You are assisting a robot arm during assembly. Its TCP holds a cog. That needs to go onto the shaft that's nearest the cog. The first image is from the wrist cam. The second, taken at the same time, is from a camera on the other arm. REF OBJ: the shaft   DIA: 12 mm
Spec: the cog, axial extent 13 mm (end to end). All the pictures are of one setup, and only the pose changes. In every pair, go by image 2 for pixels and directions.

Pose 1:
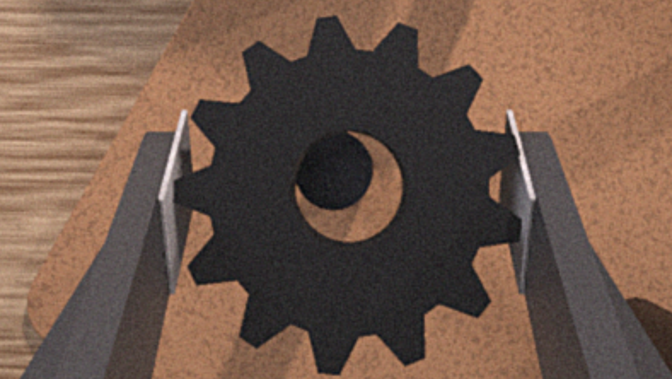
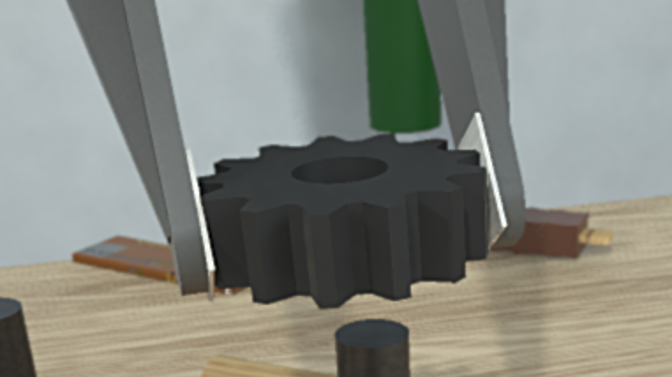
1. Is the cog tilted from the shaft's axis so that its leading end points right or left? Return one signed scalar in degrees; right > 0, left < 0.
2

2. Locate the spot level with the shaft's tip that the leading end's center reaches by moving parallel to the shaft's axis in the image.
(352, 330)

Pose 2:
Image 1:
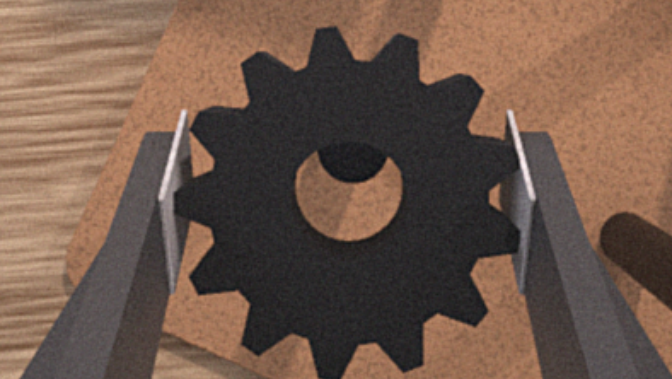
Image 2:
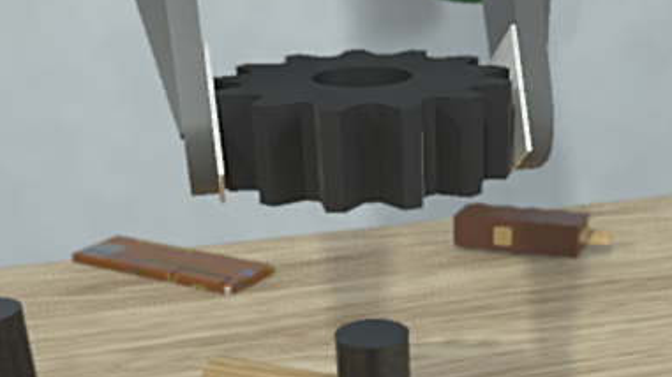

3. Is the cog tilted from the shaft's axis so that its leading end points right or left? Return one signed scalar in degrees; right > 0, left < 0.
0

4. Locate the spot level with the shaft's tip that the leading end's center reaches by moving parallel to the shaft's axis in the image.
(373, 326)

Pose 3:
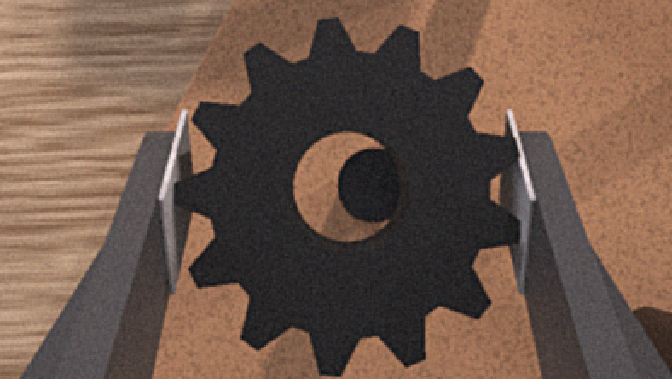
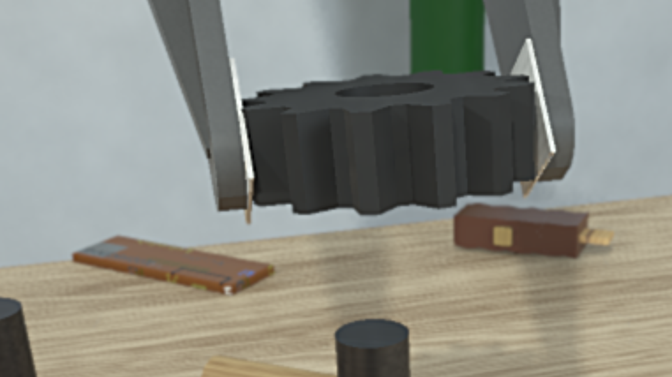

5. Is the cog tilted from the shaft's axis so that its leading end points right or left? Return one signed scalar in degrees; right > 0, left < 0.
2

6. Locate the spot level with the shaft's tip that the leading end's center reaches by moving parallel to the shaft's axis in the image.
(397, 327)
